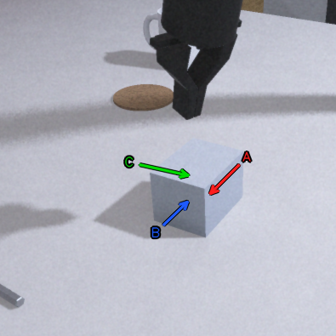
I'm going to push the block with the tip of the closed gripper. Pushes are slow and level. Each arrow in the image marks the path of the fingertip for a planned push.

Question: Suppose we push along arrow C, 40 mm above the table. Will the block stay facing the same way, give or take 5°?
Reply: No.
